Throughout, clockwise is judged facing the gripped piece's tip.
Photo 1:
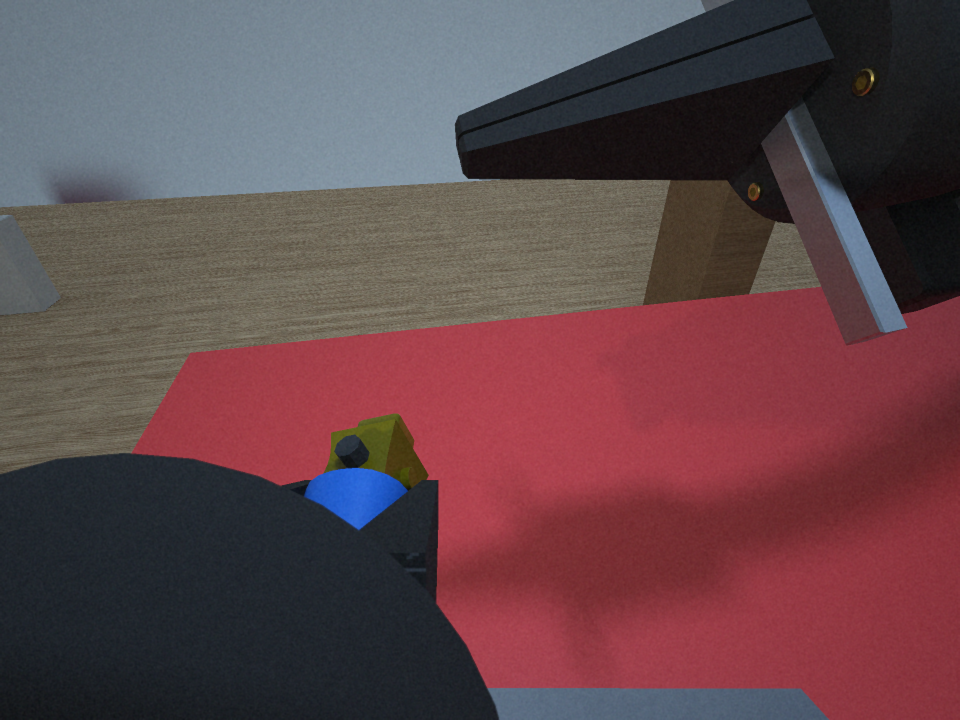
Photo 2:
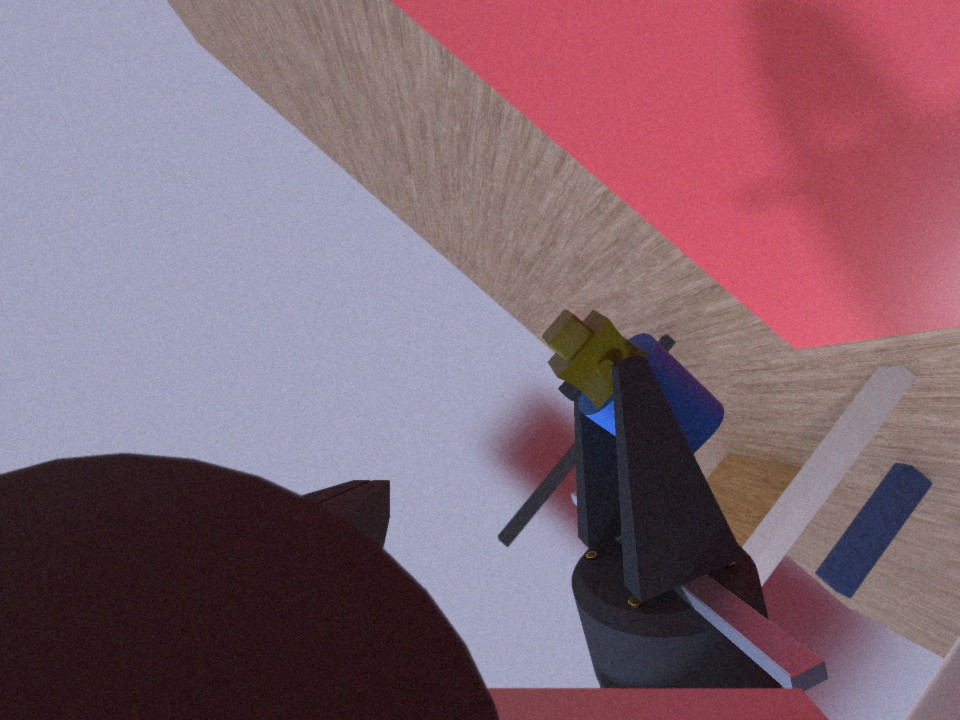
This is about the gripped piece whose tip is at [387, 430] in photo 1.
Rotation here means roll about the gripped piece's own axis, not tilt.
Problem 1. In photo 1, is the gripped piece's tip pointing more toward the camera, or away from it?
Away

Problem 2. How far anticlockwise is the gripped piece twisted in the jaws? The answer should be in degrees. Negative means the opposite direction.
-16

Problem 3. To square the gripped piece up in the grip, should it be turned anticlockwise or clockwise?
Anticlockwise
